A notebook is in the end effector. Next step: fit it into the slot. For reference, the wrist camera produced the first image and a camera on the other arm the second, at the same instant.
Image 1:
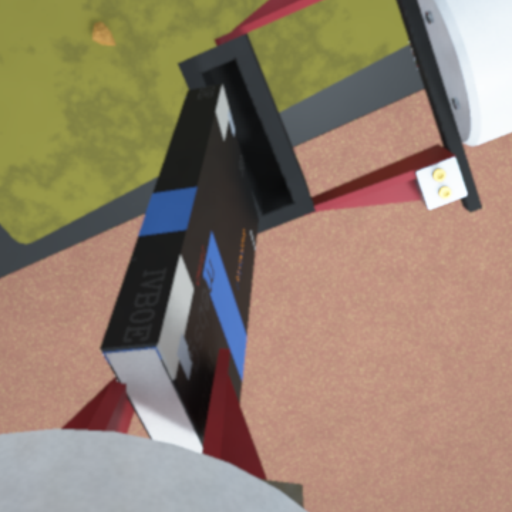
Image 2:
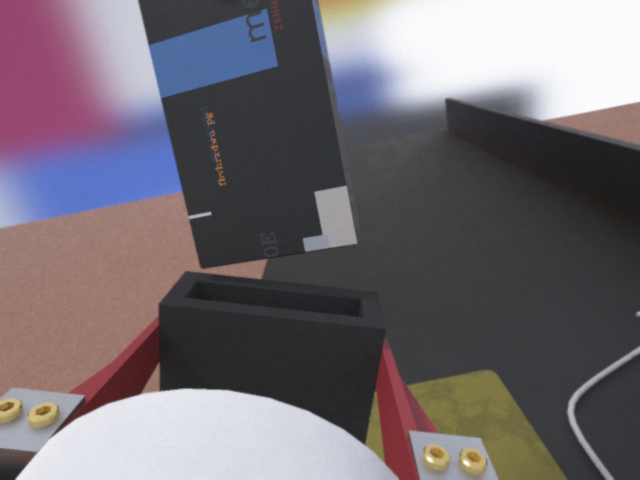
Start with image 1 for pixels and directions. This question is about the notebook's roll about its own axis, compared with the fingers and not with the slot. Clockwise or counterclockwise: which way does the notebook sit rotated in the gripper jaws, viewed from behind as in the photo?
Counterclockwise

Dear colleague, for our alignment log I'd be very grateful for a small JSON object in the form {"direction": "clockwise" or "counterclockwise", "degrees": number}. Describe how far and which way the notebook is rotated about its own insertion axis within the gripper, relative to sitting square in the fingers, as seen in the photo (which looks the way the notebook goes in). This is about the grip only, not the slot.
{"direction": "counterclockwise", "degrees": 19}

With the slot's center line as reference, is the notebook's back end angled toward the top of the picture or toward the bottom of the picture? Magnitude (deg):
Down, 20°

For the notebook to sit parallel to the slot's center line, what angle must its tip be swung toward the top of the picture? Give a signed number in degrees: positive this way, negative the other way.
-20

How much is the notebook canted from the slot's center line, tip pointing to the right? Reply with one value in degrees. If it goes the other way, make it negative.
+4

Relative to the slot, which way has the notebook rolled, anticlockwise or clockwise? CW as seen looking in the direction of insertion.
Clockwise

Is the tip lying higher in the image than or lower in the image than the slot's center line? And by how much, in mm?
Lower, 4.7 mm

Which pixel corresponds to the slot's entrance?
[249, 140]

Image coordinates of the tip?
[225, 158]

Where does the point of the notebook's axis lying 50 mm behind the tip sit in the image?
[209, 243]

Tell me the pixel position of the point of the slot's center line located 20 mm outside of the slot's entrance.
[248, 149]

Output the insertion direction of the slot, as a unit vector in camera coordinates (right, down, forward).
[0.00, -0.31, 0.95]

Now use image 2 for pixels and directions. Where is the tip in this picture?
[280, 254]

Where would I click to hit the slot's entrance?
[277, 297]

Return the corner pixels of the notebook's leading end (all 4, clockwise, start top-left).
[201, 269], [215, 262], [361, 239], [356, 244]

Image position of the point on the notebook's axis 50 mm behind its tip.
[252, 118]

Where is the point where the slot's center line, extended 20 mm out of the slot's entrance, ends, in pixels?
[282, 245]

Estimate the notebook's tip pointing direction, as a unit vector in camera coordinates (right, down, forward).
[0.19, 0.97, 0.12]

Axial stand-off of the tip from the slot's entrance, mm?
12.9 mm

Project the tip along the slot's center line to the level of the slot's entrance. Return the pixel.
[278, 285]

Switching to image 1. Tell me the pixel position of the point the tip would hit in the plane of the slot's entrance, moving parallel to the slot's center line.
[227, 151]
